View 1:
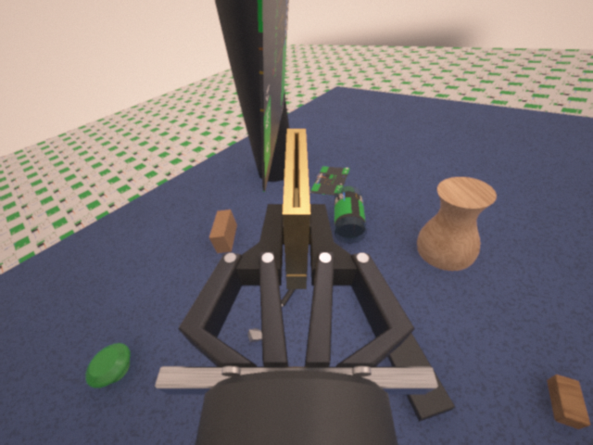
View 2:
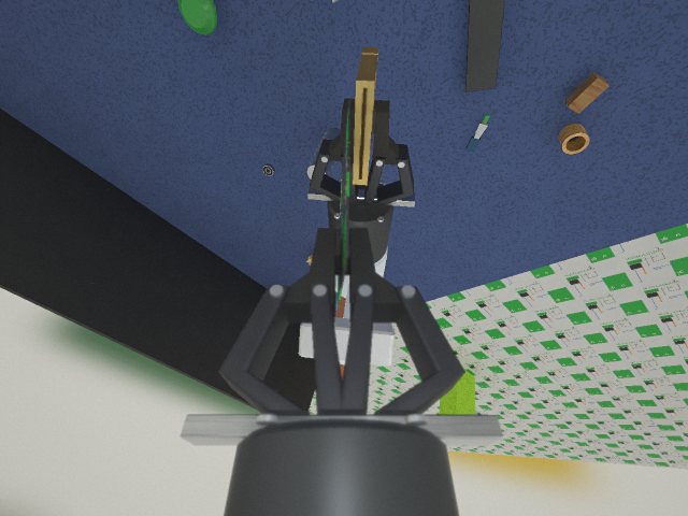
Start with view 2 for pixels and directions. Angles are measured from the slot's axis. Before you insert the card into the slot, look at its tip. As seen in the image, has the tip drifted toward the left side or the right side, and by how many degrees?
The left side, 6 degrees
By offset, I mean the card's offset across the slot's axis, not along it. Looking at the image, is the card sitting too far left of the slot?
Yes
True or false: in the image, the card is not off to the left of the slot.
False
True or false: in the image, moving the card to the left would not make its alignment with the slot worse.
False
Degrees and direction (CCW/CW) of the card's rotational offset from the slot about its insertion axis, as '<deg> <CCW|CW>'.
5 CW
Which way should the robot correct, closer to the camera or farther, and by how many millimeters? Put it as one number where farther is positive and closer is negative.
+1.1 mm
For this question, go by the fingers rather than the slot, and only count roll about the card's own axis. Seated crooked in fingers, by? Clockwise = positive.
+4°
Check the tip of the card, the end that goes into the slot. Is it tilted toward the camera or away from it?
Toward the camera
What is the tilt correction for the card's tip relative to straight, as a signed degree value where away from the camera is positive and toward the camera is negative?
+9°
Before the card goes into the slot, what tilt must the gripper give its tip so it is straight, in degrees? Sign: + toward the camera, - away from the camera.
-9°
